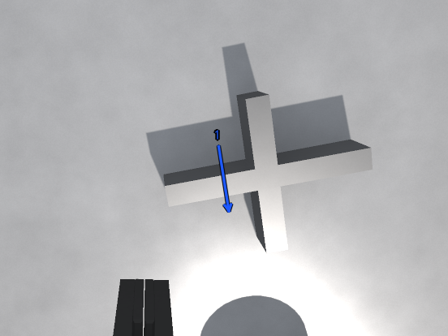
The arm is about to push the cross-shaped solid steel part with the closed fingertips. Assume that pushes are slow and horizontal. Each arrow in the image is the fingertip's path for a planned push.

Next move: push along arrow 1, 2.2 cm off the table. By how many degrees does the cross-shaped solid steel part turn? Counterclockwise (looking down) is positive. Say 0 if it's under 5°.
33
